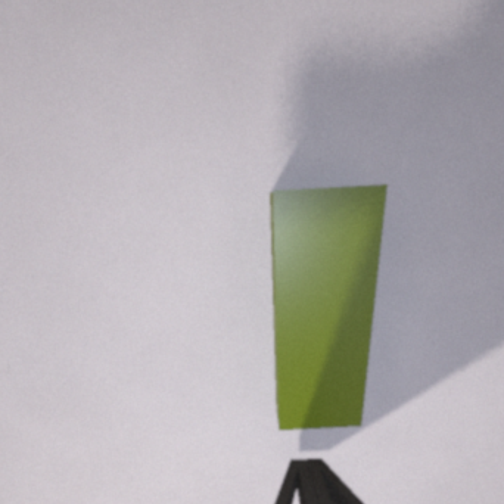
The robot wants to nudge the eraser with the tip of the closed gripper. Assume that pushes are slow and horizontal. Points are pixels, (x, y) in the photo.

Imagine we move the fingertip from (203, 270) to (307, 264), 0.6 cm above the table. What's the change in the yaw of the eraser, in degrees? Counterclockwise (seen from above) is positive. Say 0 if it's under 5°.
-24
